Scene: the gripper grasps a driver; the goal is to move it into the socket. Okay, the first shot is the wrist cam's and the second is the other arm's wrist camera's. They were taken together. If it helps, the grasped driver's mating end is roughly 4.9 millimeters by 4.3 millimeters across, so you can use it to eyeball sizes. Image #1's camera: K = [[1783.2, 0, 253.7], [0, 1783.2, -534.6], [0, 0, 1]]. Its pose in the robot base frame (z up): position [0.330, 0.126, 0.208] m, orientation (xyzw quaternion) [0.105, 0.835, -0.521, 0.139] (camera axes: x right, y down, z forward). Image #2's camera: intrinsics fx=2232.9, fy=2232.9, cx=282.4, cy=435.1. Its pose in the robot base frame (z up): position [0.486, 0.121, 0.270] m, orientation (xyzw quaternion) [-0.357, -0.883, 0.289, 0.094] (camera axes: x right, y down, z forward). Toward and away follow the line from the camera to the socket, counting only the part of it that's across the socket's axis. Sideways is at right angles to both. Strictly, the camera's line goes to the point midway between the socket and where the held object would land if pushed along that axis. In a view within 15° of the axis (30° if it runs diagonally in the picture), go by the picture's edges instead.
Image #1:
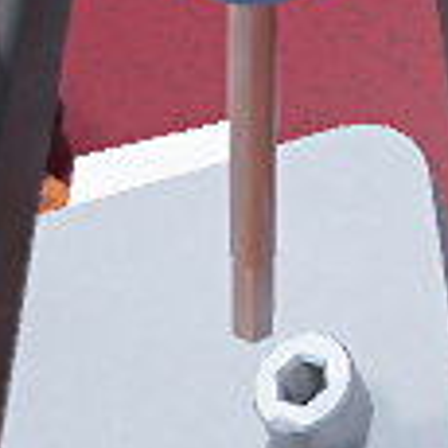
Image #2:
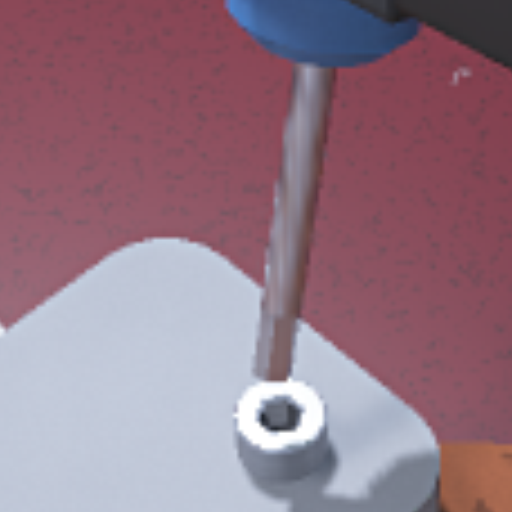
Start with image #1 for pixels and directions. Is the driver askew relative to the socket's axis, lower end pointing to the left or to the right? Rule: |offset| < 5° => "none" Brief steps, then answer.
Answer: Lower end at (253, 328)
30 mm back along its center line: (252, 87)
If it were straight, that would be at (148, 132)
The difference has a component of 114.0 px to the right
At about 10.33 px/mm, that's 114.0 / 10.33 = 11.0 mm
Its tail end leans asin(11.0 / 30) = 22° that way, so its lower end points to the left
Answer: Left
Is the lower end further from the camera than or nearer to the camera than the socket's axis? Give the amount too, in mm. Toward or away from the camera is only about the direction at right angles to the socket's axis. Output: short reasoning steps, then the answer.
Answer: Image #1: lower end at (253, 328), socket at (301, 379)
Image #2: lower end at (271, 375), socket at (279, 413)
Let g be the gap along the axis, d the offset away from image #1's camera, and s the offset to the right in image #1
s ≈ -2.0 mm
In image #1 it looks 6.6 mm out along the axis: 0.65 g + 0.76 d + 0.01 s = 6.6
In image #2 it looks -0.6 mm across the axis (right is positive): -0.88 d + 0.48 s = -0.6
Solving: g = 10.7 mm, d = -0.4 mm
Answer: Nearer, 0.4 mm
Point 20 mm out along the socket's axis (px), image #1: (237, 257)
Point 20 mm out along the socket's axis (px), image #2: (272, 314)
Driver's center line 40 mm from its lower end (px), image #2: (314, 76)
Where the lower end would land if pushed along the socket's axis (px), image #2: (275, 426)
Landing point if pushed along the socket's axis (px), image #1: (287, 392)
